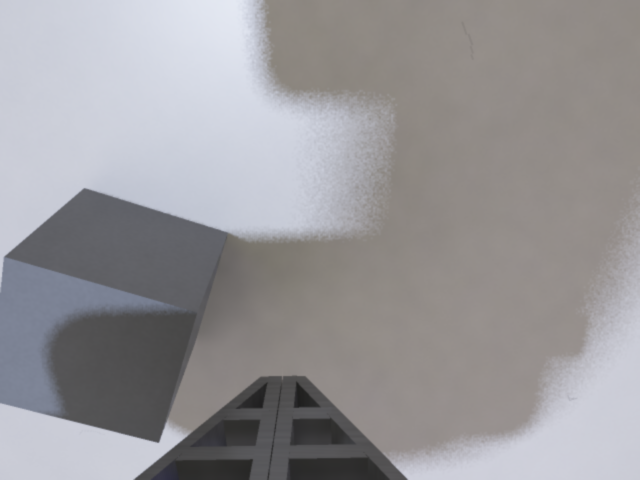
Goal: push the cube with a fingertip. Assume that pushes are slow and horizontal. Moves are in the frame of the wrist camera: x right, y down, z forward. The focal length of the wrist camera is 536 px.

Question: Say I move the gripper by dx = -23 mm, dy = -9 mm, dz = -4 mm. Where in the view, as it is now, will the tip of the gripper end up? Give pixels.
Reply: [157, 346]

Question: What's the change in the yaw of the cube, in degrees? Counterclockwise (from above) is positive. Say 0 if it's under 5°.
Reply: 0
